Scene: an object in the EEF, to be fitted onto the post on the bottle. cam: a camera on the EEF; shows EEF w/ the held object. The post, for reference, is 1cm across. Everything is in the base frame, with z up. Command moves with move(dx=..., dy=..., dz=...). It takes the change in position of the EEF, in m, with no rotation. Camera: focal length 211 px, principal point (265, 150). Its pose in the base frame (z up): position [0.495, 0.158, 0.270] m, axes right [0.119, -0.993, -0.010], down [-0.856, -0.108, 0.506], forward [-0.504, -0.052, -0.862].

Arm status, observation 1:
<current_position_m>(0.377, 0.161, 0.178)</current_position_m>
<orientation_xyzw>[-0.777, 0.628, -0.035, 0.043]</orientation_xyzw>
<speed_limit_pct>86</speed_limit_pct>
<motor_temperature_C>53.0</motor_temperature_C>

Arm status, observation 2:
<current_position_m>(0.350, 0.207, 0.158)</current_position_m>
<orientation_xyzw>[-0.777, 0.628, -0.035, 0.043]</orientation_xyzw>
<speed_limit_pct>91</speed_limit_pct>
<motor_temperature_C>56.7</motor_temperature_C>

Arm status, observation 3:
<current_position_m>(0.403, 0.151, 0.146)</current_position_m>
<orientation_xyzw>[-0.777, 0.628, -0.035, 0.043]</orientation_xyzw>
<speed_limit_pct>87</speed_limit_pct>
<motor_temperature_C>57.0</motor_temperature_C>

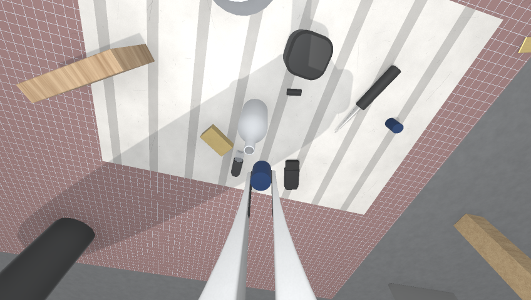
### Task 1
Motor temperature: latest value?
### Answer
57.0 C

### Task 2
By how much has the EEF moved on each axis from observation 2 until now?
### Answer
(0.053, -0.056, -0.012)

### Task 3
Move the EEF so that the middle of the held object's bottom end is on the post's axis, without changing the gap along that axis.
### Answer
move(dx=-0.007, dy=0.012, dz=0.000)

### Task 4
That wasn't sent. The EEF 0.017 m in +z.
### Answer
move(dx=0.000, dy=0.000, dz=0.017)
